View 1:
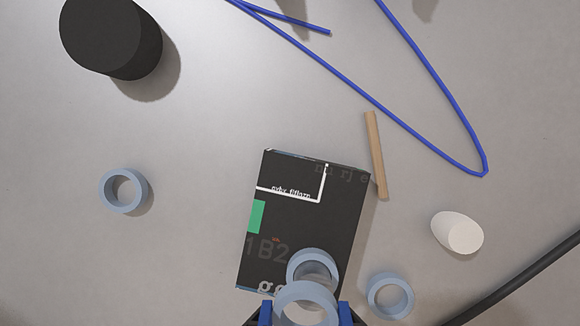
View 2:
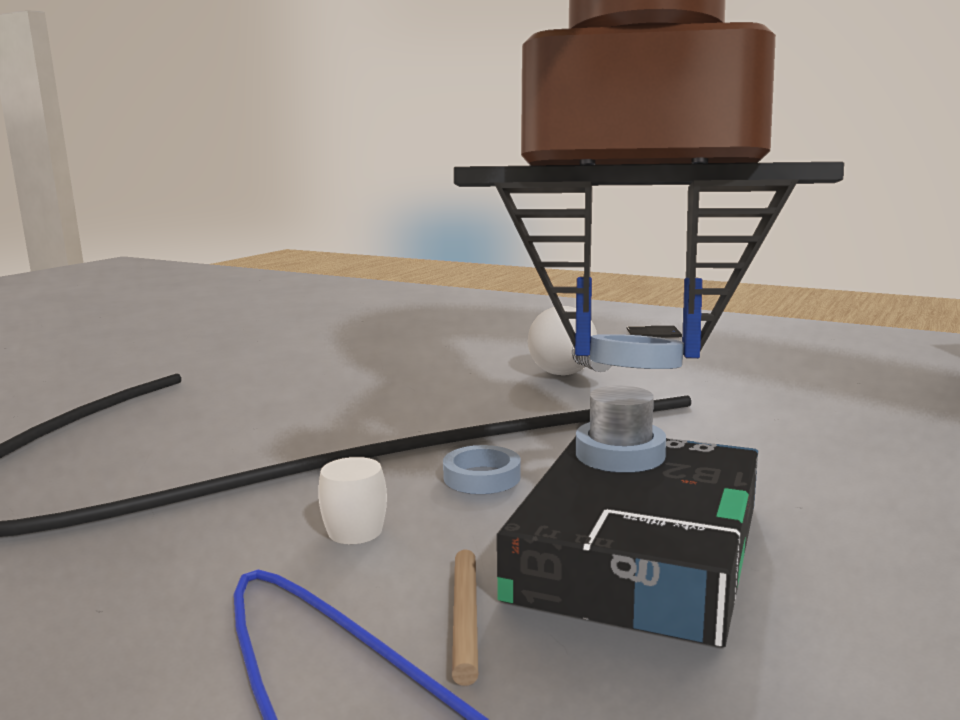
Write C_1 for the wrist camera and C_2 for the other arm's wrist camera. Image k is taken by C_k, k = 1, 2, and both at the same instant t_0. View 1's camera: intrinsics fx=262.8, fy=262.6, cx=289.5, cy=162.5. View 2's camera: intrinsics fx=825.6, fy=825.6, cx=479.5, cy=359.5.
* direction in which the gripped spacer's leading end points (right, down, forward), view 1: [0.10, -0.26, 0.96]
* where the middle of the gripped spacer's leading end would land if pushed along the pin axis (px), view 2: [634, 395]
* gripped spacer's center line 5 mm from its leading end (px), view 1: [305, 315]
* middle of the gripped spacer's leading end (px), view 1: [305, 306]
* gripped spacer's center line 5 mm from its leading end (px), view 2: [636, 347]

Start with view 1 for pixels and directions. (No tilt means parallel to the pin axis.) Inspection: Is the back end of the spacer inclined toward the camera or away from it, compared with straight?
The back end is inclined 9° away from the camera.

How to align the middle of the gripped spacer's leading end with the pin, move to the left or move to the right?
right
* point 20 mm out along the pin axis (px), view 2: [623, 338]
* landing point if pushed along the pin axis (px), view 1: [305, 292]
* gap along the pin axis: 11.6 mm
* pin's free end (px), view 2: [621, 395]

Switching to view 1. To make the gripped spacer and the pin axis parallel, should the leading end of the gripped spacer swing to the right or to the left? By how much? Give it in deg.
left, 3°
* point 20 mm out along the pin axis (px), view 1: [314, 318]
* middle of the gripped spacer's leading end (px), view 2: [635, 362]
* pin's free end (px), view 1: [313, 292]

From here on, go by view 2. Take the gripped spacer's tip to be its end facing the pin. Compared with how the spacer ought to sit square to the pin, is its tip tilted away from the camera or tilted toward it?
Toward it

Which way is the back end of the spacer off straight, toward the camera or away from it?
Away from the camera, by 9°.
